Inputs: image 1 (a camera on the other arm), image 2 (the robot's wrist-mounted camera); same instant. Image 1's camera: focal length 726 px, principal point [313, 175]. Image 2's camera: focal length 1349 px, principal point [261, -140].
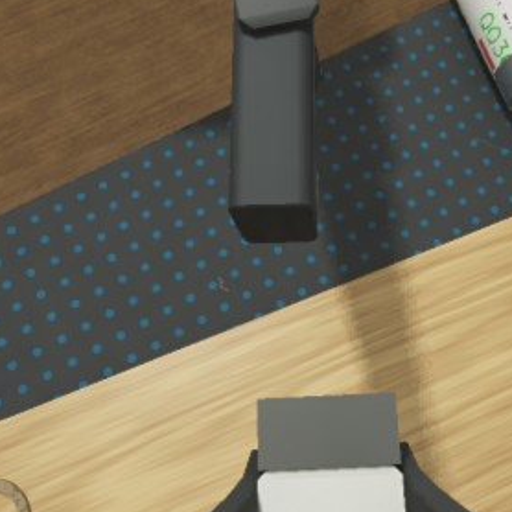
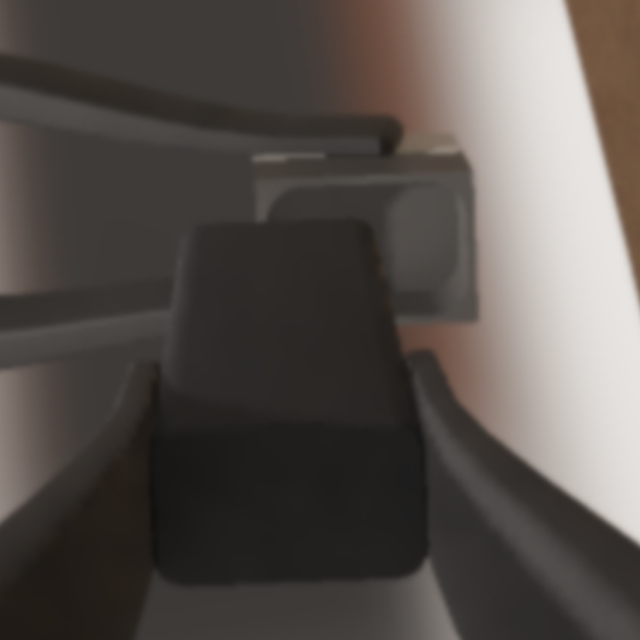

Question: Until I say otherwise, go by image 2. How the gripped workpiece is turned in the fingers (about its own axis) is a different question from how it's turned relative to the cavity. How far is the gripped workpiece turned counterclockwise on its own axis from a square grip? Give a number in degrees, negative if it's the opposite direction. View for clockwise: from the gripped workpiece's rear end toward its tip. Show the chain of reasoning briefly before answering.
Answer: Across its tip, its midline runs from [186, 280] to [373, 273]
Square in the fingers, that would run from [186, 280] to [373, 273]
So it's rolled about 0°
Answer: 0
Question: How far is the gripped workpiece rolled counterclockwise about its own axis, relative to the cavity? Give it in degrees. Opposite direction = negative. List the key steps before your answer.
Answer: Across its tip, its midline runs from [186, 280] to [373, 273]
Matched to the cavity, that would run from [186, 280] to [373, 273]
So it's rolled about 0°
Answer: 0
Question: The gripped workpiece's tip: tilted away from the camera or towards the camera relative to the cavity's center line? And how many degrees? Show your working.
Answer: Tip at [279, 277]
50 mm back along its center line: [288, 495]
If it were straight, that would be at [287, 478]
The difference has a component of 16.9 px away from the camera
At about 10.87 px/mm, that's 16.9 / 10.87 = 1.6 mm
Its rear end leans asin(1.6 / 50) = 2° that way, so its tip points towards the camera
Answer: Towards, 2°
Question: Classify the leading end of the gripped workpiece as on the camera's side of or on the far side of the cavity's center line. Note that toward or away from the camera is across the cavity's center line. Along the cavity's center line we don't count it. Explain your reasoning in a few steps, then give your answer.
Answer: Image 2: tip at [279, 277], cavity at [367, 251]
Image 1: tip at [276, 226], cavity at [327, 399]
Let g be the gap along the axis, d the offset away from image 2's camera, and s the offset to the right in image 2
s ≈ -12.4 mm
In image 2 it looks 0.7 mm out along the axis: 0.34 g + 0.94 d + 0.08 s = 0.7
In image 1 it looks 30.8 mm out along the axis: 1.0 g - 0.04 s = 30.8
Solving: g = 30.3 mm, d = -9.2 mm
Answer: Camera's side
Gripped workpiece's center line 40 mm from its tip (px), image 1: [277, 35]
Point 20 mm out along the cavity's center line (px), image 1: [322, 293]
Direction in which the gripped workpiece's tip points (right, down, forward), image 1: [0.01, 0.94, -0.34]
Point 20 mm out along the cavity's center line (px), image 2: [379, 302]
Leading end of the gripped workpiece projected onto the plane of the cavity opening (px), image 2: [276, 203]
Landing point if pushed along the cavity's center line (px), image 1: [280, 398]
